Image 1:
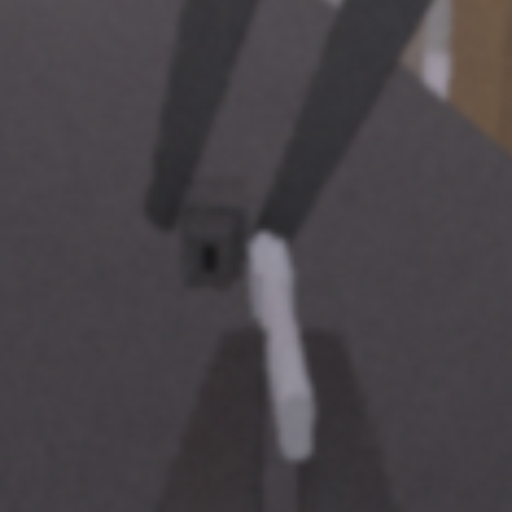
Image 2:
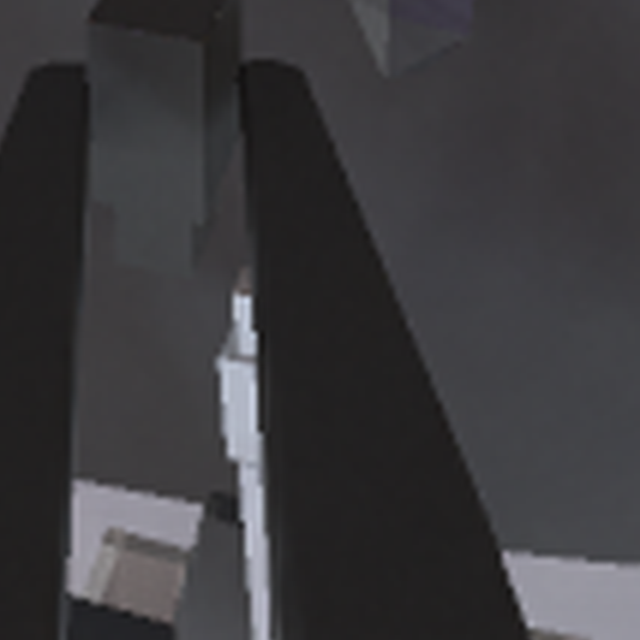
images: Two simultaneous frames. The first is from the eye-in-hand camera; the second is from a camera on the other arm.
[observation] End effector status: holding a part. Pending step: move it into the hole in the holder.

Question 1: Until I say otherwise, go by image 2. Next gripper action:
Tilt the part's rear end 4° to the left, pivoting on its tip. Shift the part 8.0 mm to the left and 5.3 mm away from the viewer. Then guide it straight in.
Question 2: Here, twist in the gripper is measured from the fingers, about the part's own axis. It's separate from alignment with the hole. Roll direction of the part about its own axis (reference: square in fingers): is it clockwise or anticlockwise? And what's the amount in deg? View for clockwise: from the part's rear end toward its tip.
Can't tell exactly from this view: somewhere between 33° clockwise and 6° anticlockwise. I'd look again from closer, or from another side.
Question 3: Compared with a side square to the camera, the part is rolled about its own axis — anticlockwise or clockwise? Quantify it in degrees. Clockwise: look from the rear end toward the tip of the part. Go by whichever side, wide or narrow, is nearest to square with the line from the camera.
Unclear from this view: probably between 2° anticlockwise and 46° anticlockwise. A closer look or another angle would help.
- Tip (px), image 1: [263, 246]
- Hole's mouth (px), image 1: [208, 259]
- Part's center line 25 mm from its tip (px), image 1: [272, 293]
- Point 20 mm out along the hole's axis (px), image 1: [199, 297]
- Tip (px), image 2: [248, 280]
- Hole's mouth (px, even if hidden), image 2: [169, 239]
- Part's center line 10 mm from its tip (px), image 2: [253, 345]
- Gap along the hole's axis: 0.5 mm
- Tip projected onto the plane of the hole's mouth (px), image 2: [248, 277]
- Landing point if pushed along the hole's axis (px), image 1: [263, 245]
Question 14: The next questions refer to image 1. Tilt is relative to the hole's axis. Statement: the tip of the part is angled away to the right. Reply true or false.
false
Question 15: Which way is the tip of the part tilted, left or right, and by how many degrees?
Left, 4 degrees
